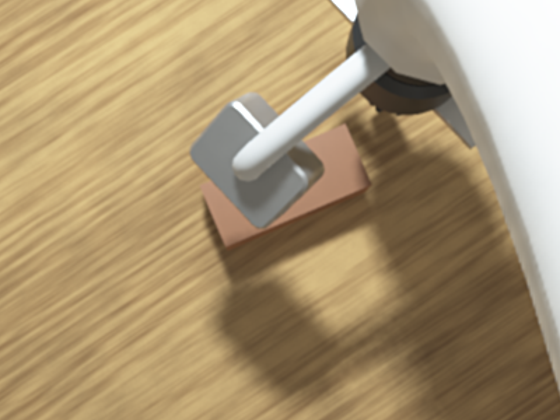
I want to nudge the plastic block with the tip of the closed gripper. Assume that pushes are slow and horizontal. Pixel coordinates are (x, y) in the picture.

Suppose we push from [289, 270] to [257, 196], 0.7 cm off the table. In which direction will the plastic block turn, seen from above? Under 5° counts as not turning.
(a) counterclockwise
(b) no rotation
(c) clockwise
c

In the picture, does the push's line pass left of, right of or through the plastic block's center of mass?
Left of it

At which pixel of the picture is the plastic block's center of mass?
[284, 188]
